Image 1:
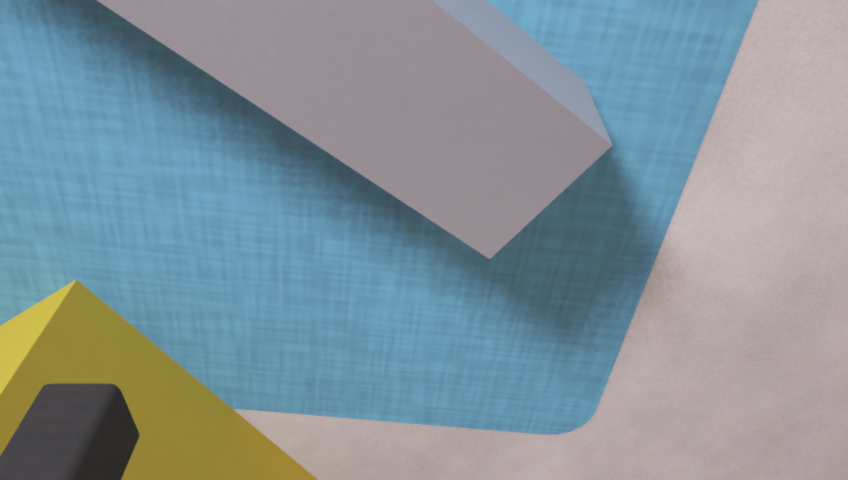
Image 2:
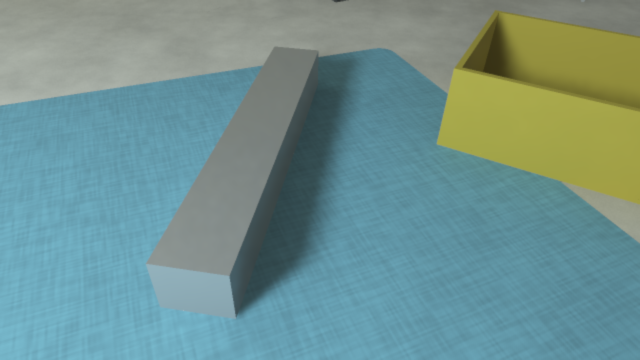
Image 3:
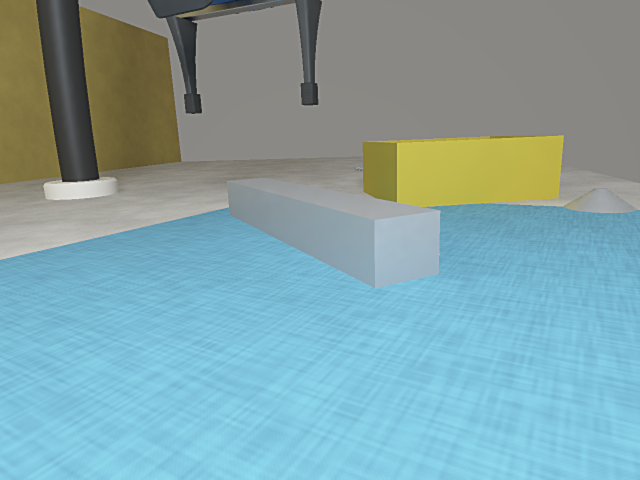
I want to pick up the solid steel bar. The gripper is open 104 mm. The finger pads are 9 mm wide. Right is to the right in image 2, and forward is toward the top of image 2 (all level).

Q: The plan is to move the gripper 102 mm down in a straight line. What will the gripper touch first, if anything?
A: The table
